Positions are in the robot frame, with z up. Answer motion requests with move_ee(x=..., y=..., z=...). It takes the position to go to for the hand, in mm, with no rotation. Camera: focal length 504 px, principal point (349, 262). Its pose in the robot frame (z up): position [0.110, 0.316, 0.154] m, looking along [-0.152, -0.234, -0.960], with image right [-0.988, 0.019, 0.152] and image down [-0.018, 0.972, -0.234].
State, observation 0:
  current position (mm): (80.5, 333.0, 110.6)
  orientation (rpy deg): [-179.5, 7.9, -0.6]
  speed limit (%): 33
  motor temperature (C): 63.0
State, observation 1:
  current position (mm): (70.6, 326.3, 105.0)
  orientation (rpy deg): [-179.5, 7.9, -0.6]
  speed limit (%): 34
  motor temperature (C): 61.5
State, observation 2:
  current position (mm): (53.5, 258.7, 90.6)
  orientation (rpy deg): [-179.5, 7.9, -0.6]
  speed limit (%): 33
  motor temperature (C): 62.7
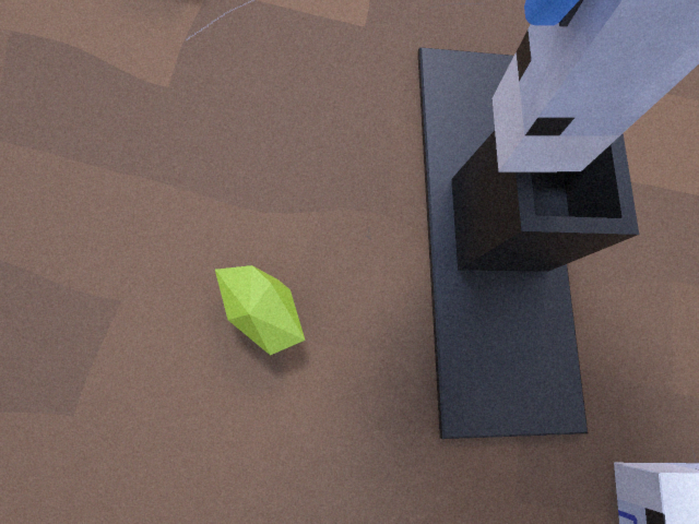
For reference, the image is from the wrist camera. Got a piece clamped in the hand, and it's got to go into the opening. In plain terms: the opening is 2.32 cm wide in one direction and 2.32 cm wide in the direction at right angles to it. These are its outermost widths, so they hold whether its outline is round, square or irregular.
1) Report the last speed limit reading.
33%
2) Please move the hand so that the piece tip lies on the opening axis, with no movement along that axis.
move_ee(x=41.0, y=265.7, z=90.6)
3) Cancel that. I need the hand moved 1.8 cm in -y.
move_ee(x=53.5, y=240.7, z=90.6)
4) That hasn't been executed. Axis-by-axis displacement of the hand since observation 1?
(-17.1, -67.6, -14.4)
